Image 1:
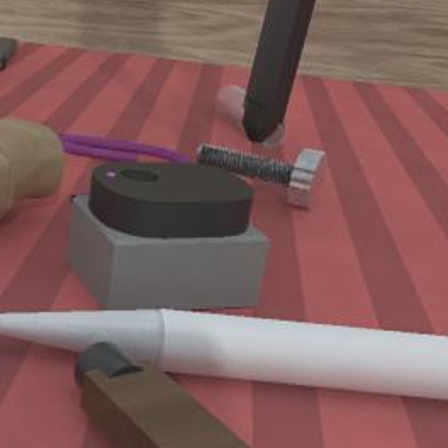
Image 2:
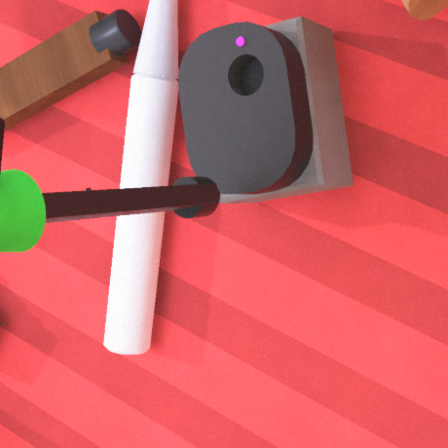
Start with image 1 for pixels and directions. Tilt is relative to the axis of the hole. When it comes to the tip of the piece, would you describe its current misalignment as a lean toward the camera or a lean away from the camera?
Away

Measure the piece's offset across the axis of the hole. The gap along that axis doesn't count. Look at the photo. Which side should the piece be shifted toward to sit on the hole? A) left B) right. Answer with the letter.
A

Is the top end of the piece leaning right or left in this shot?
Right.

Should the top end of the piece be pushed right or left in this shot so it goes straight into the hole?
Left.
